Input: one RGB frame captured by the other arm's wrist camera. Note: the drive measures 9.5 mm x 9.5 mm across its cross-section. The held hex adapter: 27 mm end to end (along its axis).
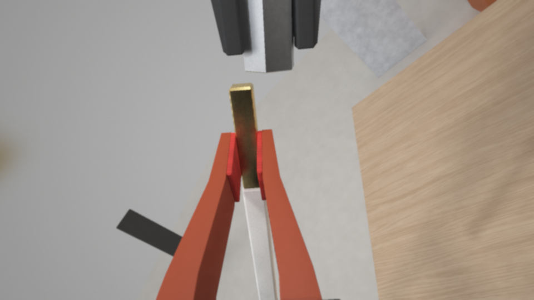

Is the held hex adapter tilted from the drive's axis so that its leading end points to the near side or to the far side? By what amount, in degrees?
0.3 degrees to the far side

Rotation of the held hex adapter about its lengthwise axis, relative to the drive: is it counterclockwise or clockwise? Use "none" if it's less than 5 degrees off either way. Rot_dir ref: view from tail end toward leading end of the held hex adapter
Clockwise

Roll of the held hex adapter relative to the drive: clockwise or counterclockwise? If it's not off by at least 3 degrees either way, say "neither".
Clockwise

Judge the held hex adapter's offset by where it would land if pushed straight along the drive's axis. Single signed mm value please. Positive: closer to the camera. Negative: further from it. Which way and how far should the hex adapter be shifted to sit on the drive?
3.7

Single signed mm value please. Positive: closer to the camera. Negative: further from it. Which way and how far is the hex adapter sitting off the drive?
-3.7

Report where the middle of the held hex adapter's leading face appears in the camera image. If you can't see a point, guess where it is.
(270, 68)

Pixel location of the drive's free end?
(241, 85)

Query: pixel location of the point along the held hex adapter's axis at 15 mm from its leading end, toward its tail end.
(268, 29)

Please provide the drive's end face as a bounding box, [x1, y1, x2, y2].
[230, 82, 251, 88]

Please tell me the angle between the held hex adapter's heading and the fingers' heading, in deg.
2.1

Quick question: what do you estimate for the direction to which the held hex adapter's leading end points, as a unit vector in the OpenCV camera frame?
[0.05, 0.90, 0.44]

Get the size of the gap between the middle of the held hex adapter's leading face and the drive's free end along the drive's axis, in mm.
4.9

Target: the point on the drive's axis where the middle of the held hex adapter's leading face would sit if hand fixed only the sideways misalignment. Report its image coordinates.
(239, 73)

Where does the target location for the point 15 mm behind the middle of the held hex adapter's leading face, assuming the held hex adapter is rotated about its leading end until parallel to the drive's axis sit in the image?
(267, 29)
